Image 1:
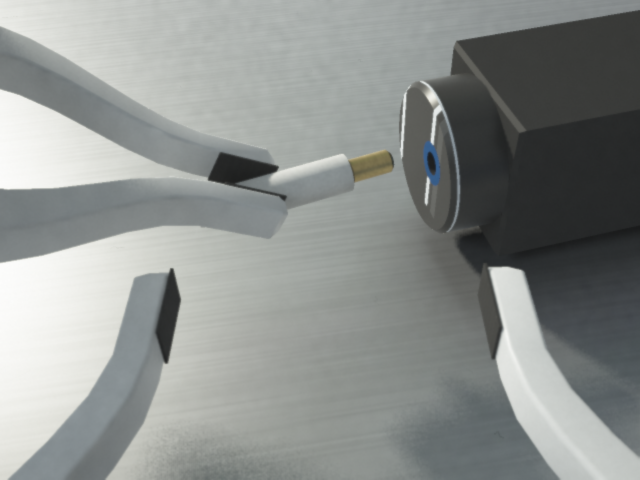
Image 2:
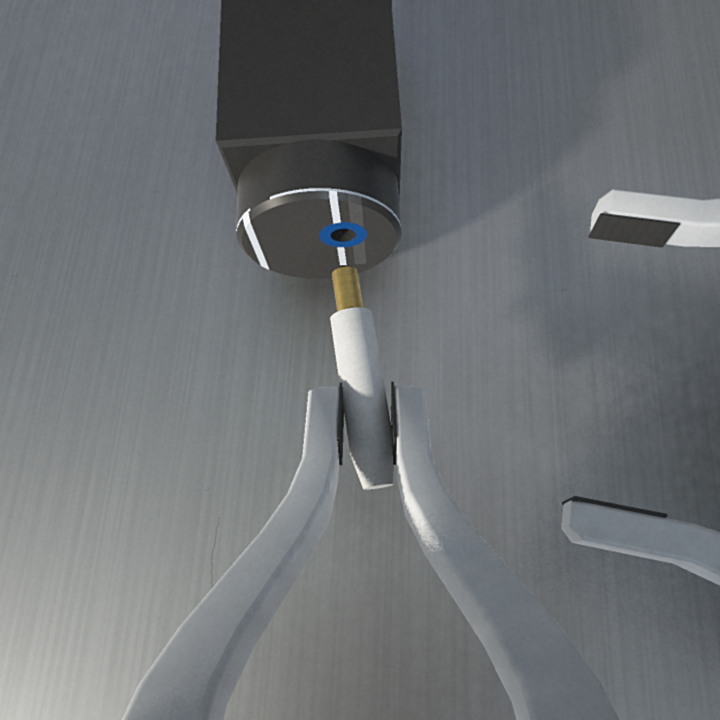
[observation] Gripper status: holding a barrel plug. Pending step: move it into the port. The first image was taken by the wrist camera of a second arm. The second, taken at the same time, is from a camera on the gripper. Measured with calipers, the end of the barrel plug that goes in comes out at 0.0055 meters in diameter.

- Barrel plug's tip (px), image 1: [390, 160]
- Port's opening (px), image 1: [431, 163]
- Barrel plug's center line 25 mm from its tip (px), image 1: [289, 188]
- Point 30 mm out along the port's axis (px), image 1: [310, 187]
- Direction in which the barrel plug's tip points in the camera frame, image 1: [0.94, -0.28, 0.20]
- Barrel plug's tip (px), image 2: [344, 269]
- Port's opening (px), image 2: [343, 235]
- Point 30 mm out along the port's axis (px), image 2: [348, 360]
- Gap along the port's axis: 10.4 mm
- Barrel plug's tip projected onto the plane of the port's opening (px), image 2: [342, 226]
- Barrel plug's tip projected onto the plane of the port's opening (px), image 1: [432, 151]

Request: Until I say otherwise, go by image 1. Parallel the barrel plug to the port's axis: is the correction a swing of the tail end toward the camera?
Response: No

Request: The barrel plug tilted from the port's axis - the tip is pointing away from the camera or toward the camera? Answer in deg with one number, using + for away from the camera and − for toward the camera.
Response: 4

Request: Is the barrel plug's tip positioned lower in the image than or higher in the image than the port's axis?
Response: Higher

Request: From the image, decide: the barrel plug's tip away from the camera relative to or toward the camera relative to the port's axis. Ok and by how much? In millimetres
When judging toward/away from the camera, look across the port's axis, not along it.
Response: Toward, 2.4 mm

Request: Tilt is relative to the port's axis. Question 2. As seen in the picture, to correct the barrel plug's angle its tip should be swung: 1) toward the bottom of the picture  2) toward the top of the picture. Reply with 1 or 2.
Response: 1
